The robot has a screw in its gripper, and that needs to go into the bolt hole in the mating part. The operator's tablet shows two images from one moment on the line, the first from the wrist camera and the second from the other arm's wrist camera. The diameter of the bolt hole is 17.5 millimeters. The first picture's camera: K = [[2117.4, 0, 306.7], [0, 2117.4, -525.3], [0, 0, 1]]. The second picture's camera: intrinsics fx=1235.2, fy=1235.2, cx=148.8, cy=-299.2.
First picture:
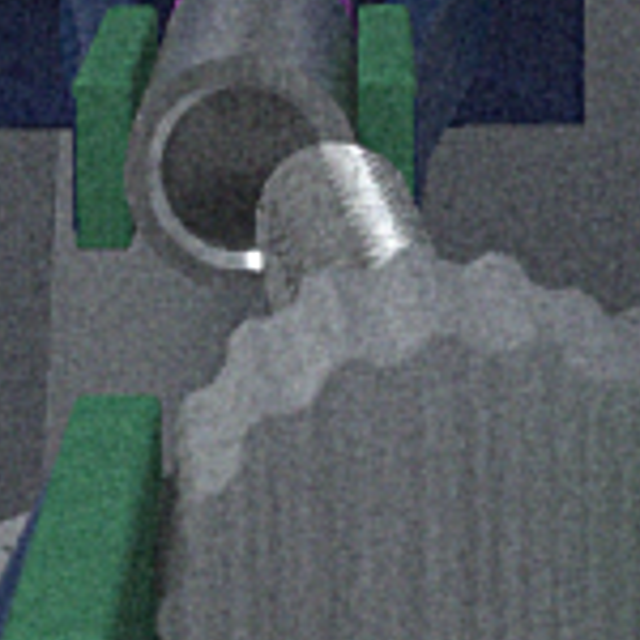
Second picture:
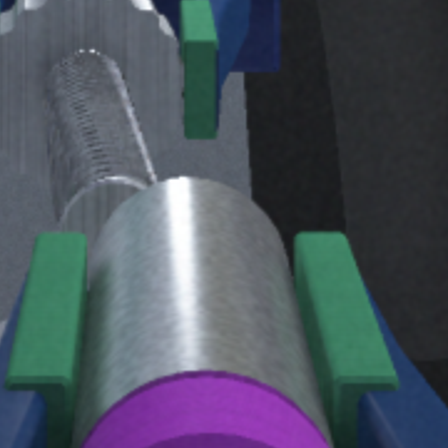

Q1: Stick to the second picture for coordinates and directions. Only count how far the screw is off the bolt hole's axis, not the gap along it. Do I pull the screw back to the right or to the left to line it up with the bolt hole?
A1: right
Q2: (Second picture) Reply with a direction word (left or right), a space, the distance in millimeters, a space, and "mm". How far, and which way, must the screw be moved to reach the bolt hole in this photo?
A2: right 9.7 mm
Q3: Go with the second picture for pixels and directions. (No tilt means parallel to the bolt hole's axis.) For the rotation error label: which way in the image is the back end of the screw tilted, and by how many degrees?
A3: Left, 7°
